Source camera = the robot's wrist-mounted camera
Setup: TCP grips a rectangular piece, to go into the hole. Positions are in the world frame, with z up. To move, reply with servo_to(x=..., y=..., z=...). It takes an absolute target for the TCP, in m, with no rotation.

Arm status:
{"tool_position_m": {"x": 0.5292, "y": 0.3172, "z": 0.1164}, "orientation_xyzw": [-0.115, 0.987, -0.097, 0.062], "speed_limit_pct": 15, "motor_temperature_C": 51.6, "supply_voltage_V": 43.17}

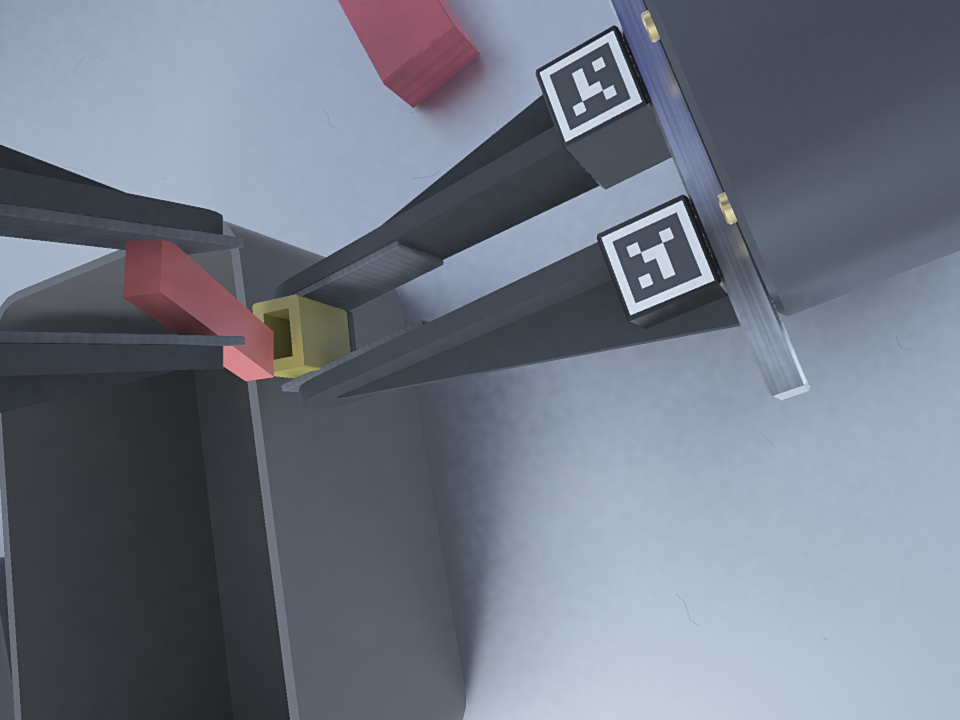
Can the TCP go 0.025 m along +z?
servo_to(x=0.5292, y=0.3172, z=0.1414)
